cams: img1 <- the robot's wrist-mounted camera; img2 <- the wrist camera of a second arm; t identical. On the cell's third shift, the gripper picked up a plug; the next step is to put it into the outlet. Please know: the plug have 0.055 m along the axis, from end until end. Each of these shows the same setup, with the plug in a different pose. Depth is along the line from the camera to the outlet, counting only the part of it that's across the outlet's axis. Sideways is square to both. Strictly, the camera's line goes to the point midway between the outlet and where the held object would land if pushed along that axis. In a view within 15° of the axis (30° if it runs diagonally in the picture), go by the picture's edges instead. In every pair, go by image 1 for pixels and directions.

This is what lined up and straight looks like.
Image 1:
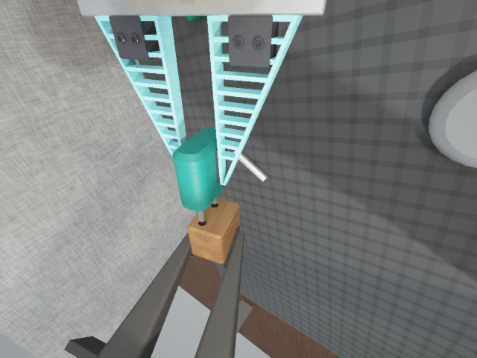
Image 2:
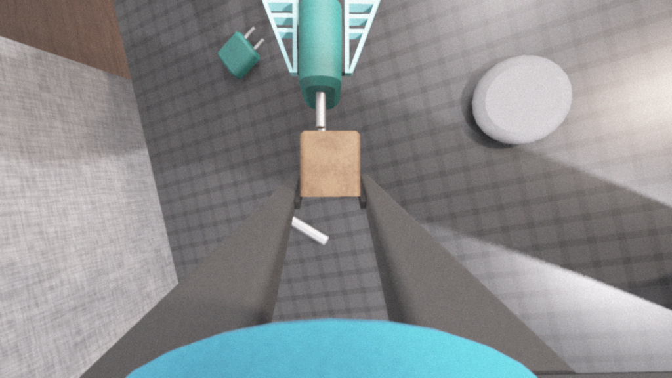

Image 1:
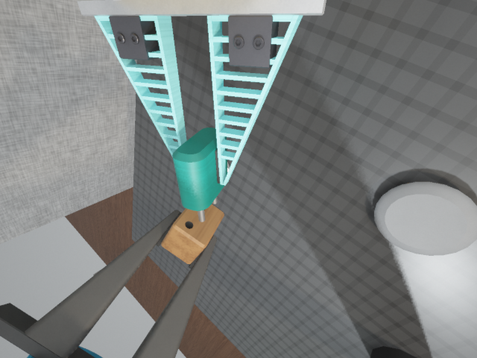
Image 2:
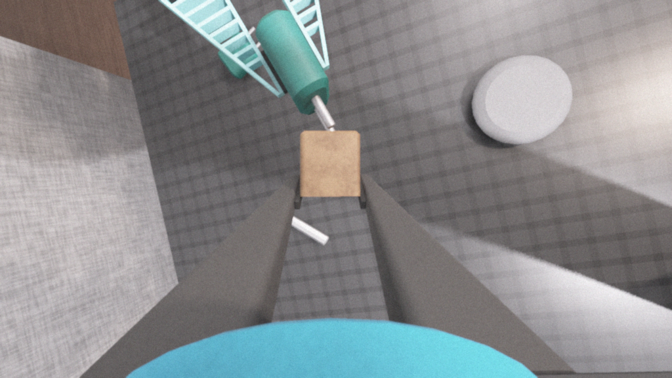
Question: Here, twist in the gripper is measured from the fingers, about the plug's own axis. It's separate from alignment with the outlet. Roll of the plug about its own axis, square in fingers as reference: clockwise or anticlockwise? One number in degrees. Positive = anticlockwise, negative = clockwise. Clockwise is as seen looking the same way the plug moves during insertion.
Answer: 0
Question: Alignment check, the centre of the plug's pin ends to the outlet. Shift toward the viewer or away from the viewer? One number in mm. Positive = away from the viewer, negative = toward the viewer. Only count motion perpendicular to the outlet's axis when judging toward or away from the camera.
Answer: -6.0
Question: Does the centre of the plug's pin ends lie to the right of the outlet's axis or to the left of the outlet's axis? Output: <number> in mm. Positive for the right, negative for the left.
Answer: 5.2
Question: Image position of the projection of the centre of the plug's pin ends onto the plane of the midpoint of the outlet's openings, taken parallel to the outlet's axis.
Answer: (205, 214)

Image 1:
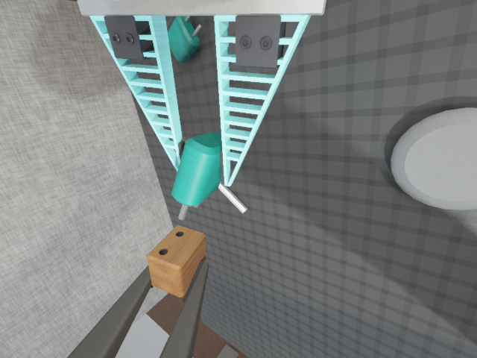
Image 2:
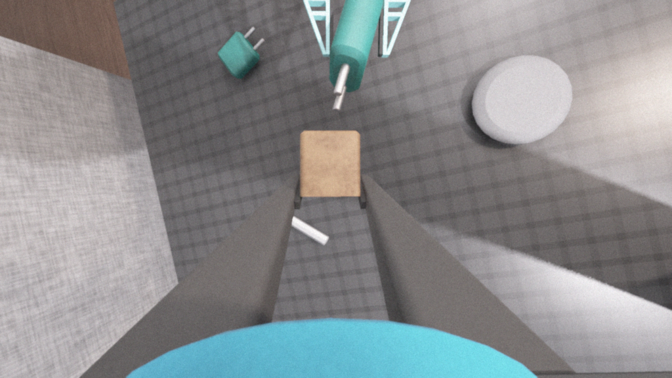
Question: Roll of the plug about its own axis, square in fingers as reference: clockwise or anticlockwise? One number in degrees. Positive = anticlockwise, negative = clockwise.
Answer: 1
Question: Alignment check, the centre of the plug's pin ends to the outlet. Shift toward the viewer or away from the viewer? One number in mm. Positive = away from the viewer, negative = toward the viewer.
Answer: -4.6
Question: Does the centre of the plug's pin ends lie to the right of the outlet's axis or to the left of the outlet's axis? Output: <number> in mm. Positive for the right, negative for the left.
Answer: 13.3
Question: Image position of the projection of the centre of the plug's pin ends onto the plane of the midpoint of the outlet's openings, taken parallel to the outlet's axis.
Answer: (190, 235)

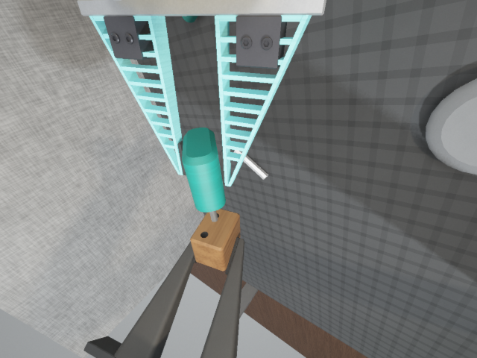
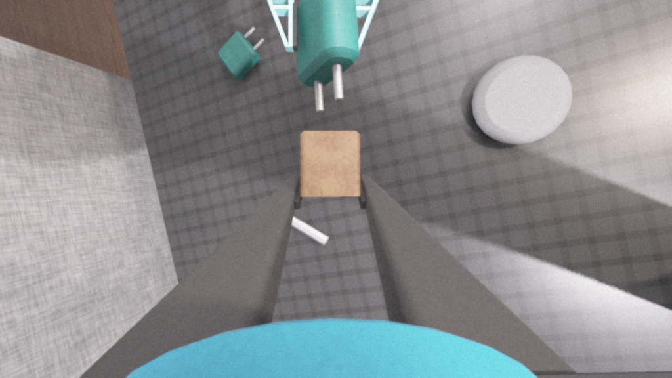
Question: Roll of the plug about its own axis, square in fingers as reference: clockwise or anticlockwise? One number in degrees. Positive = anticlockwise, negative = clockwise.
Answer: 30
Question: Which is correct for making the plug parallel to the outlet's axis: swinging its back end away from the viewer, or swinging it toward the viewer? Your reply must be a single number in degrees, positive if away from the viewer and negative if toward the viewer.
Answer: -2
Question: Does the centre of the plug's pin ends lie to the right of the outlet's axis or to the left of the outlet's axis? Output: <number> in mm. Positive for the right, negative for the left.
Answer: 4.2
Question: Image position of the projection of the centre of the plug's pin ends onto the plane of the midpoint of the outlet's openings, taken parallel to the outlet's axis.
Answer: (215, 224)
